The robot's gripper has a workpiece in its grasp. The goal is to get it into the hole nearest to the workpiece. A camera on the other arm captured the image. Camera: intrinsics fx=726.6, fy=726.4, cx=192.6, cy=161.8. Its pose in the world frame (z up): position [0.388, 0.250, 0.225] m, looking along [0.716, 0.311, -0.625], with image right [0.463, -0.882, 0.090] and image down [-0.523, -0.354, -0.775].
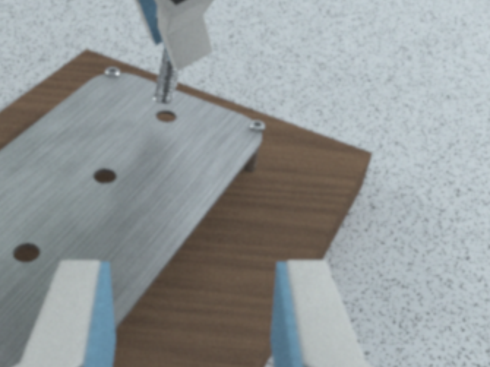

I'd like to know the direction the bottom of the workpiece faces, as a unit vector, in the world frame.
[0.11, 0.17, -0.98]

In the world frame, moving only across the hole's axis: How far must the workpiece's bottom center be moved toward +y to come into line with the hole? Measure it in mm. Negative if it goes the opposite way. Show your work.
Move to the right ≈ 1.9 mm, along [0.45, -0.89, 0.00]
Move away from the viewer ≈ 4.1 mm, along [0.89, 0.45, 0.00]
y: 1.9 × -0.89 + 4.1 × 0.45 = 0.2 mm
=> 0.2

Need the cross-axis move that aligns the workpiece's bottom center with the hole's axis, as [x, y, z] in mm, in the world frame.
[4.5, 0.2, 0.0]

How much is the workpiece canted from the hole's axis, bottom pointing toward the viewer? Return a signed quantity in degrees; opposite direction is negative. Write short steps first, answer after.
If it were straight, the workpiece would be seen about 56° from end-on
It's seen about 46° from end-on
Its back end leans 56 - 46 = 10° toward the viewer, so its bottom points away from the viewer
=> -10

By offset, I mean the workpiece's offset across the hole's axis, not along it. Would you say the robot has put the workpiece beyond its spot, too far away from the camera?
No

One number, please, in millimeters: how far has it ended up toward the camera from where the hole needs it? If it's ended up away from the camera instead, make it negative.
+4.1 mm
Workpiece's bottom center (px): (163, 98)
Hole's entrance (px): (166, 116)
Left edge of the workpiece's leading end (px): (153, 97)
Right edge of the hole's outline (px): (176, 117)
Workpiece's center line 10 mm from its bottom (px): (167, 81)
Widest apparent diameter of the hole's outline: 21 px
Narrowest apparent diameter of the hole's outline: 12 px
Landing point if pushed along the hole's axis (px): (161, 121)
